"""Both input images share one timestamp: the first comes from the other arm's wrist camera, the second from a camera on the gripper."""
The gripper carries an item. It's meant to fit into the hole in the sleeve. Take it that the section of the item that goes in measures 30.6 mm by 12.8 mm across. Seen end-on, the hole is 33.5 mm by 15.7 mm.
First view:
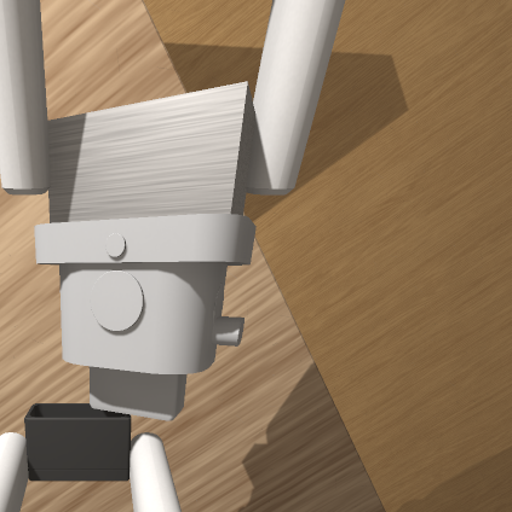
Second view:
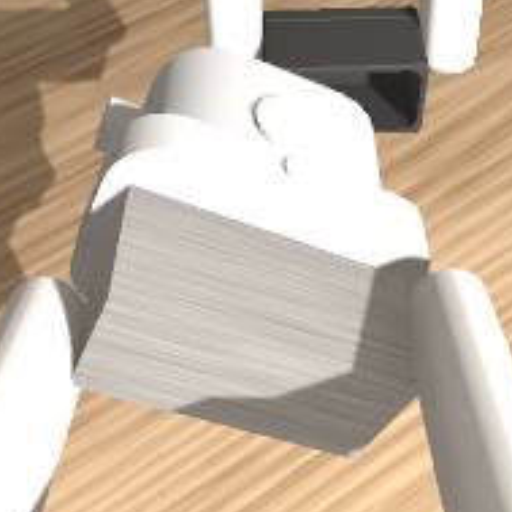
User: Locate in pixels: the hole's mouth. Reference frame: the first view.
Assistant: (78, 410)
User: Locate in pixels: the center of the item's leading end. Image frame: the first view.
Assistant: (135, 409)
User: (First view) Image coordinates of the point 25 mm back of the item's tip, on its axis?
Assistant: (139, 334)
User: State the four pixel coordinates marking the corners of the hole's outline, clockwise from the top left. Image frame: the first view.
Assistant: (35, 404), (124, 404), (127, 416), (28, 416)
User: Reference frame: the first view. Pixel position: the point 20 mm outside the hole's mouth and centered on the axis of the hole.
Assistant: (77, 353)
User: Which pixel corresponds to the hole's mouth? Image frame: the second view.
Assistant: (343, 102)
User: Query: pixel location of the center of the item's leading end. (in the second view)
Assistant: (254, 95)
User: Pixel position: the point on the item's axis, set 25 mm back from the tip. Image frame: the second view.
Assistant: (252, 166)
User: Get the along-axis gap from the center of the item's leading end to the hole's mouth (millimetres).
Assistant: 2
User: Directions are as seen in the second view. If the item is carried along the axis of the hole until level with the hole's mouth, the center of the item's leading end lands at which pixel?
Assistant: (254, 90)
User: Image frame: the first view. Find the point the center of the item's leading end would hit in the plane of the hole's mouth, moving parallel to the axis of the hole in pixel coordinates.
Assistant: (135, 413)
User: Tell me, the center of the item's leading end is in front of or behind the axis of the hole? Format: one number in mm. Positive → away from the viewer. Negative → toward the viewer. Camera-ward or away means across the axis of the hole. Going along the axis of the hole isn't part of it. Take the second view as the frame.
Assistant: -4
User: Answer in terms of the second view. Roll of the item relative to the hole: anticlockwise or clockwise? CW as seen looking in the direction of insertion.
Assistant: clockwise
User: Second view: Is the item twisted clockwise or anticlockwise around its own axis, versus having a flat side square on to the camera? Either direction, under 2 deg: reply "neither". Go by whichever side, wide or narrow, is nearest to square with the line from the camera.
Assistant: clockwise
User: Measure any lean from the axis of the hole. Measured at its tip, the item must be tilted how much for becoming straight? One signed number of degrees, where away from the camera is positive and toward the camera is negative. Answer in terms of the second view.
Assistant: -3°
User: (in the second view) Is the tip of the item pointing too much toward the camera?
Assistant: No
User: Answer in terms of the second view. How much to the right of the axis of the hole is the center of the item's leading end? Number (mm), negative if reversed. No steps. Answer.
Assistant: -20
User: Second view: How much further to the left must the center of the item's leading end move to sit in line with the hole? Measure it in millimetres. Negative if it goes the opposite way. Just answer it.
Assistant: -20
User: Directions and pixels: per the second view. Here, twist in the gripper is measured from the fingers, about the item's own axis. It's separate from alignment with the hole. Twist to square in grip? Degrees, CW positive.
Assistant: -26°
